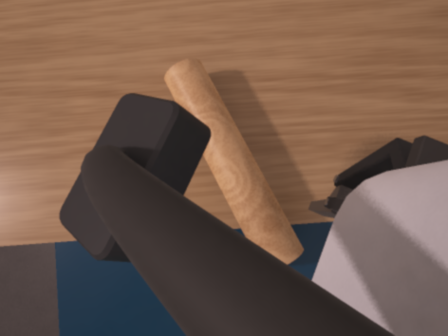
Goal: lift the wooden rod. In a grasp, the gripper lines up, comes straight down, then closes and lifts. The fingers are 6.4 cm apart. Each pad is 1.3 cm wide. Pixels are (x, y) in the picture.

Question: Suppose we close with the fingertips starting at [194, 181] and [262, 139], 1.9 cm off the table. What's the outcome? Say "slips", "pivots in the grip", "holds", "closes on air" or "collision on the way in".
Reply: holds
